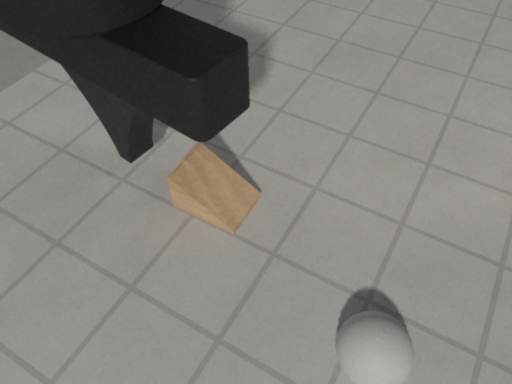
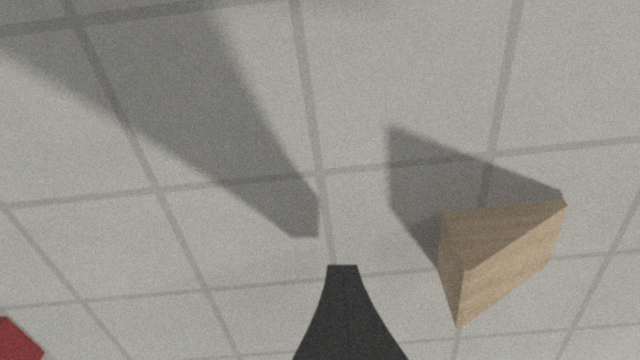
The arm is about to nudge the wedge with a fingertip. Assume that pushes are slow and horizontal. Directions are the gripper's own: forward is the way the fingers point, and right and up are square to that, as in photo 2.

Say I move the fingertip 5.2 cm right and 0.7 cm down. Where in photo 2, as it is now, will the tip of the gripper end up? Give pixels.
(484, 291)

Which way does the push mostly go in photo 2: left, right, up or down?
right

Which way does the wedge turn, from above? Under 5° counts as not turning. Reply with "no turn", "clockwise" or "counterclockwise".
counterclockwise
